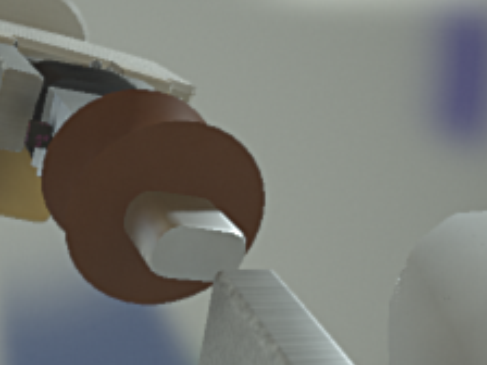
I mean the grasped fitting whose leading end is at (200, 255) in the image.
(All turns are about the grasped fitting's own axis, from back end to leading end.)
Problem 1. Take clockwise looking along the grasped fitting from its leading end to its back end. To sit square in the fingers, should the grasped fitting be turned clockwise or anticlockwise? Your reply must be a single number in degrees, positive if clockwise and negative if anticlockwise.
4
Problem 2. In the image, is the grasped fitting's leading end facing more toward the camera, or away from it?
toward
